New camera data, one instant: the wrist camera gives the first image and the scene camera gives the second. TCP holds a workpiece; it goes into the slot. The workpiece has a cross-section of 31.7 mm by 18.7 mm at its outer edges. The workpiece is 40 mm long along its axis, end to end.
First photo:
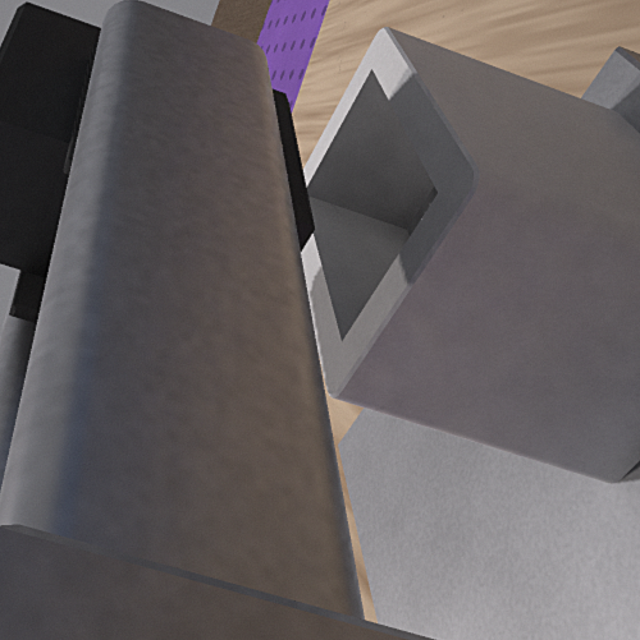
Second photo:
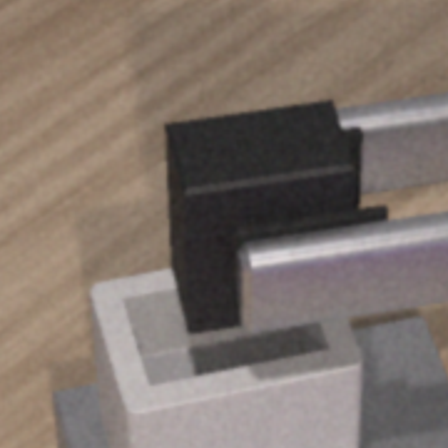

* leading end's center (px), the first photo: (272, 210)
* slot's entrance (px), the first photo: (358, 193)
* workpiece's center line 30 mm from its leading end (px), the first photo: (55, 137)
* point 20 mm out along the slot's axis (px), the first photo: (223, 147)
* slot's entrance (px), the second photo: (225, 323)
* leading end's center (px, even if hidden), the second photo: (259, 289)
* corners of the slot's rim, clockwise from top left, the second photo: (122, 298), (297, 263), (329, 349), (149, 386)
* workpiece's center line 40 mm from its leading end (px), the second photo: (259, 143)
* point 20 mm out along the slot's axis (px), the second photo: (223, 255)
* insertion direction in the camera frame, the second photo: [-0.02, 0.63, 0.77]
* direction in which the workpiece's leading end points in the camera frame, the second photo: [-0.02, 0.63, 0.77]
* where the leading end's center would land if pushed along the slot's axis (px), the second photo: (260, 330)
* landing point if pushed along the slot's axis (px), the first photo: (355, 237)
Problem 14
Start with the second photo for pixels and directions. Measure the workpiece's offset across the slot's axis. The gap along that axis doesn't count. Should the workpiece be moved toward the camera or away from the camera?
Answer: away from the camera
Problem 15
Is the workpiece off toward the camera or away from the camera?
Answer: toward the camera
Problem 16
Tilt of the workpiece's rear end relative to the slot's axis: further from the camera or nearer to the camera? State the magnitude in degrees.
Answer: 0°
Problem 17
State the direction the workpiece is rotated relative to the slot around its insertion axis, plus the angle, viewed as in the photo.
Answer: clockwise, 3°
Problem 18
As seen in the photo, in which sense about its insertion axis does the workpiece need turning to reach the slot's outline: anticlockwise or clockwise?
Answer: anticlockwise
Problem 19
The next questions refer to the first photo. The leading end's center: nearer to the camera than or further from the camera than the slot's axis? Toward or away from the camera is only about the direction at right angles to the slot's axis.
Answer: nearer
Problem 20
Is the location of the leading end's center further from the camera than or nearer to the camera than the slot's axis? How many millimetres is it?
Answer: nearer, 4.1 mm
